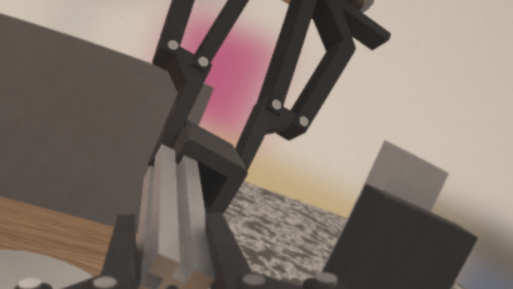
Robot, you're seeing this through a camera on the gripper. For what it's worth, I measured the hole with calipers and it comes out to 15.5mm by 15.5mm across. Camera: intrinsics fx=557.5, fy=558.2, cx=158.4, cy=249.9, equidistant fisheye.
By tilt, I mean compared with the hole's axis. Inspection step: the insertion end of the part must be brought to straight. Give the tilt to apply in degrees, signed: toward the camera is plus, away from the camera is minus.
-3°

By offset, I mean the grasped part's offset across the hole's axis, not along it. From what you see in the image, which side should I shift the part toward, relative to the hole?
The right

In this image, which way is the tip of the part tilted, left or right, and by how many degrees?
Right, 2 degrees

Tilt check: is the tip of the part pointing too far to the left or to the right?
right

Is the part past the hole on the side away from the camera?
No

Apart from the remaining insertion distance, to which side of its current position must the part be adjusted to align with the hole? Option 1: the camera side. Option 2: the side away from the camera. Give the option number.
2

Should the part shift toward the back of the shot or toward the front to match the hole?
Toward the back

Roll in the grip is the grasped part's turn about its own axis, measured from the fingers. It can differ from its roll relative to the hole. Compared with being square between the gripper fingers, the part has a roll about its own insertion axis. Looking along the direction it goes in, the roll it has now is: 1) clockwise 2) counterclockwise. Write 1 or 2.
1
